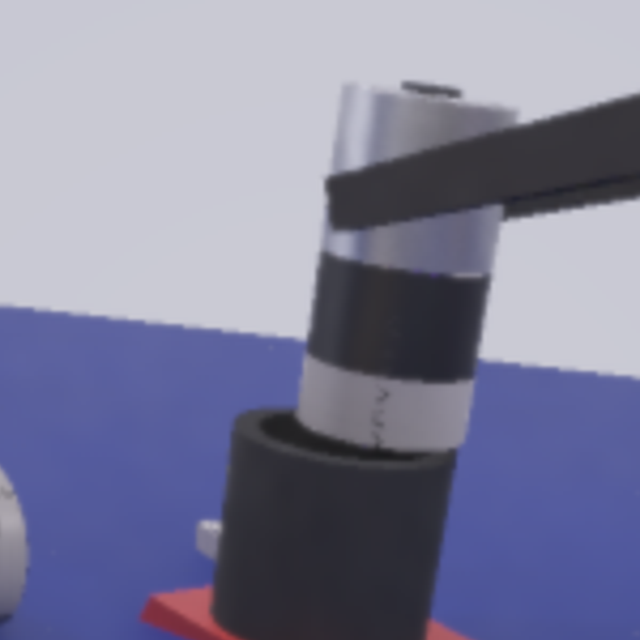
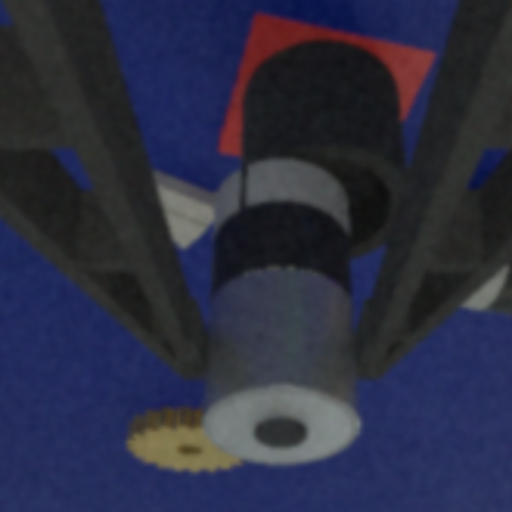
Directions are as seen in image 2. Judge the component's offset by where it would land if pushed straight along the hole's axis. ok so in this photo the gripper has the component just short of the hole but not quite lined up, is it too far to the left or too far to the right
too far to the left
